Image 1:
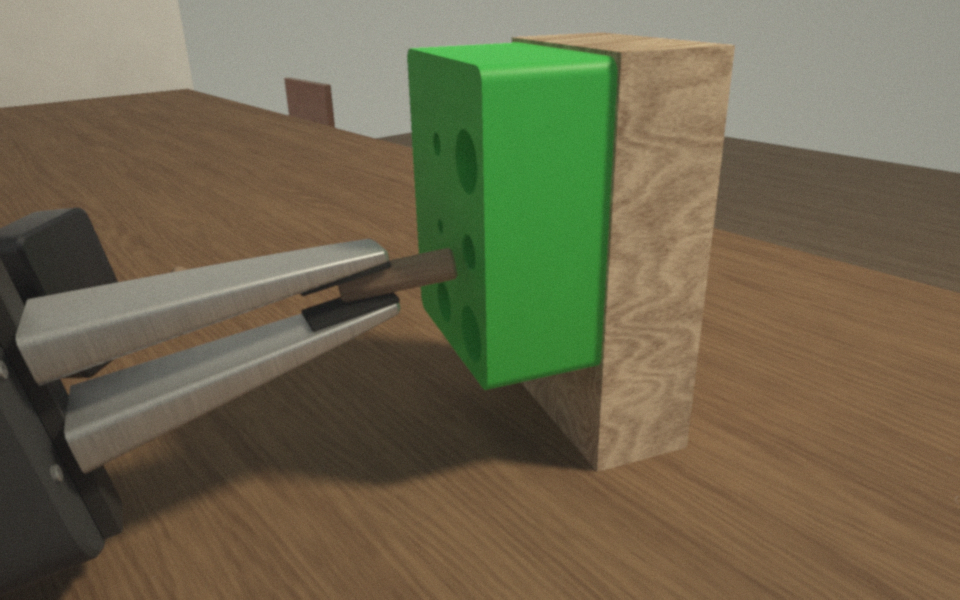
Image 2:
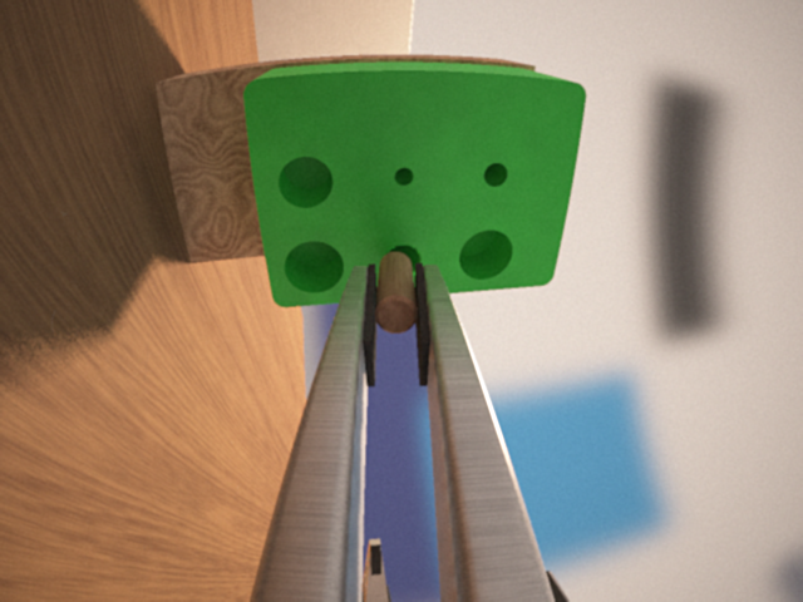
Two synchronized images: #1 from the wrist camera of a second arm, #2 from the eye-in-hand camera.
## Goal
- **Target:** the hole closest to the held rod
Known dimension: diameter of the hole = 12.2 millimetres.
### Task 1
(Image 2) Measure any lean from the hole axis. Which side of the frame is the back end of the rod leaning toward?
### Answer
Left
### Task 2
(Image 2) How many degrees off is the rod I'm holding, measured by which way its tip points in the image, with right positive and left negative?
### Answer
5°
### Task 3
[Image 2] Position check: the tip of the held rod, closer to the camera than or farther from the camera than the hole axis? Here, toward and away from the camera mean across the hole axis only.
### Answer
Closer
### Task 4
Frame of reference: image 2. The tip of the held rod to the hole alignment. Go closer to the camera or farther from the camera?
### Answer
Farther
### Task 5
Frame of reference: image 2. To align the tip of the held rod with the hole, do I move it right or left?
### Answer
Right
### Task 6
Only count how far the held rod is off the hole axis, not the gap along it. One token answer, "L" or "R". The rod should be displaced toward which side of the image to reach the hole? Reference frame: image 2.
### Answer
R
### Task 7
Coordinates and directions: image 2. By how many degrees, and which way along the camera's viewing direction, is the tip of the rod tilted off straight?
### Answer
14° away from the camera
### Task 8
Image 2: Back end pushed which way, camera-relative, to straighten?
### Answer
Away from the camera.
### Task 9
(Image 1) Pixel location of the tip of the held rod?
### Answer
(454, 262)
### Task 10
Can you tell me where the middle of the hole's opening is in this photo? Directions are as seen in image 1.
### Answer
(468, 252)
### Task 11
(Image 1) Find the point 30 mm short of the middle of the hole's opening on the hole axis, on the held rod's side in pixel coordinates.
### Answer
(381, 265)
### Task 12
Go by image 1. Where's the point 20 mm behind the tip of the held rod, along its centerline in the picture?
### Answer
(396, 275)
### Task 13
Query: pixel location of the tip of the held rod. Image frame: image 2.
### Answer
(395, 266)
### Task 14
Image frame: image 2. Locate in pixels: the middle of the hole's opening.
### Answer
(402, 261)
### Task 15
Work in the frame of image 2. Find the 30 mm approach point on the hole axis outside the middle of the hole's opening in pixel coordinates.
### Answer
(419, 311)
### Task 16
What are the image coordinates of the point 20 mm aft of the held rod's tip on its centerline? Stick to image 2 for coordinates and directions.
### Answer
(395, 288)
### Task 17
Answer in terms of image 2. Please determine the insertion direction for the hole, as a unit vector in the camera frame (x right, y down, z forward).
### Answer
[-0.16, -0.57, 0.81]
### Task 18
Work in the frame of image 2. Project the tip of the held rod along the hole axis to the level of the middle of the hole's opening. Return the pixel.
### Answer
(393, 259)
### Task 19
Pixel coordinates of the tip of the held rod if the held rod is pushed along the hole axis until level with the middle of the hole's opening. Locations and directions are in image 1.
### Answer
(467, 260)
